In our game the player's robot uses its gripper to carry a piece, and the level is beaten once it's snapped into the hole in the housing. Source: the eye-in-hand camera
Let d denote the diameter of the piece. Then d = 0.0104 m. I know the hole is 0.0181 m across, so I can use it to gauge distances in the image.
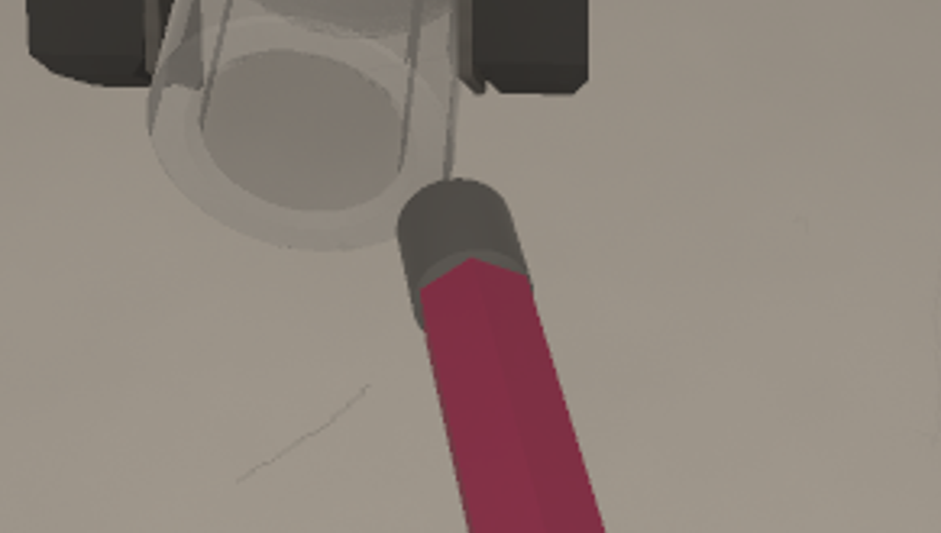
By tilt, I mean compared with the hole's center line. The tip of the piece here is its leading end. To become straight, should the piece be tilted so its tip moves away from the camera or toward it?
It should be tilted so its tip moves toward the camera.
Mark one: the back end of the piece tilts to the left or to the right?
right
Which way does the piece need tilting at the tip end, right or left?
Right
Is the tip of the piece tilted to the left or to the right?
The tip is tilted to the left.
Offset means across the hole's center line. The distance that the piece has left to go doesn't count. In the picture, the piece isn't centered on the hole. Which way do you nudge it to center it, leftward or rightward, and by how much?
Leftward, 14.0 mm
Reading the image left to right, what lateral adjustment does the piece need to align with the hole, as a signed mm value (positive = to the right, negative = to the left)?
-14.0 mm
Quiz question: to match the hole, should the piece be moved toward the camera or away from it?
Toward it
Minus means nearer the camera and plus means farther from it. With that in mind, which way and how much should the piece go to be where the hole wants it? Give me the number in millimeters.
-2.4 mm
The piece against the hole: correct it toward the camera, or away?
toward the camera
